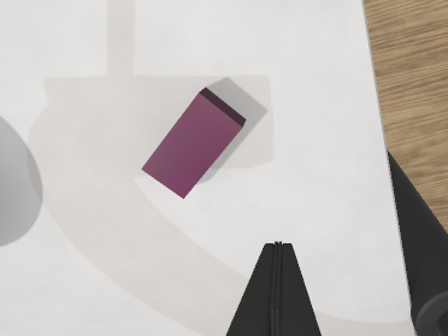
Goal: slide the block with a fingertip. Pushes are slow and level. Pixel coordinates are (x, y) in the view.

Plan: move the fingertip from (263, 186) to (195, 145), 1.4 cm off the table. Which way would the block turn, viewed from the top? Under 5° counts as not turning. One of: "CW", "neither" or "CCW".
neither
